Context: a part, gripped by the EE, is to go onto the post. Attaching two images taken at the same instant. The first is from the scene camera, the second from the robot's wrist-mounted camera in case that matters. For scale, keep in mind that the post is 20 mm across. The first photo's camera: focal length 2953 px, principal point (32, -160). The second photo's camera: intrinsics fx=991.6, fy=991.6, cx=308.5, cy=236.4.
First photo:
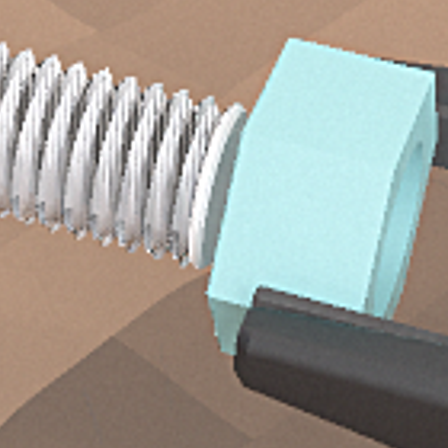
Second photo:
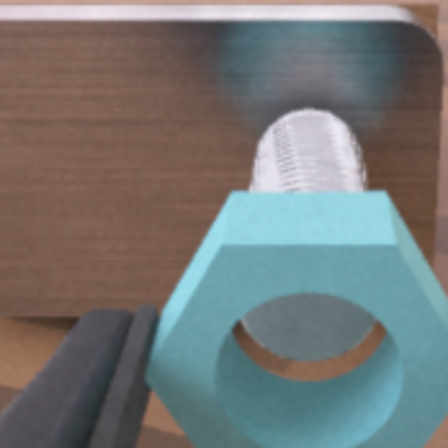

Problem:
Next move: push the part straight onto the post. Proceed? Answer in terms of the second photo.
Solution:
Yes. It's lined up and straight, so push it straight on.
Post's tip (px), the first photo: (226, 188)
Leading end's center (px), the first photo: (253, 194)
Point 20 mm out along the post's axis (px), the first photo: (396, 233)
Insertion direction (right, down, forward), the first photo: [-0.94, -0.22, 0.27]
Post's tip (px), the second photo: (308, 299)
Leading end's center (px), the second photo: (309, 309)
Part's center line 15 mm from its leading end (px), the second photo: (308, 368)
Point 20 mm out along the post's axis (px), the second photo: (308, 377)
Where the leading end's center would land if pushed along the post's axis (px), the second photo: (309, 298)
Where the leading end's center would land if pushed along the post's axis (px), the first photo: (226, 187)
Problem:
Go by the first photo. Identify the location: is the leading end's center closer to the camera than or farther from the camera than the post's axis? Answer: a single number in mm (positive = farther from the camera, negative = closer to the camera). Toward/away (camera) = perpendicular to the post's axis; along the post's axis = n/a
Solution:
-0.1
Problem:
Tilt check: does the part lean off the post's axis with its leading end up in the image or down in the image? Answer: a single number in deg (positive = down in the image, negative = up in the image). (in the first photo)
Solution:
0
